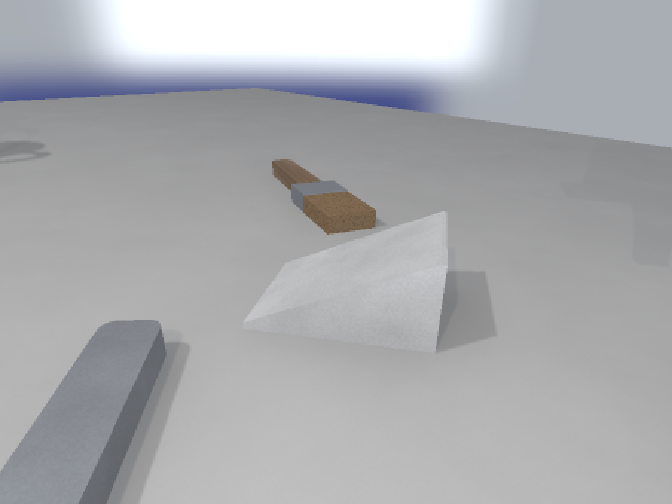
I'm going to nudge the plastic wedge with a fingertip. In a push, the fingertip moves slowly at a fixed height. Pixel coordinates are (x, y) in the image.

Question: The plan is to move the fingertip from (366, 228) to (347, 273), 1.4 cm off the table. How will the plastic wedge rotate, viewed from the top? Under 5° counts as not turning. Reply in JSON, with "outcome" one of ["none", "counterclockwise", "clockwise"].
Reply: {"outcome": "counterclockwise"}
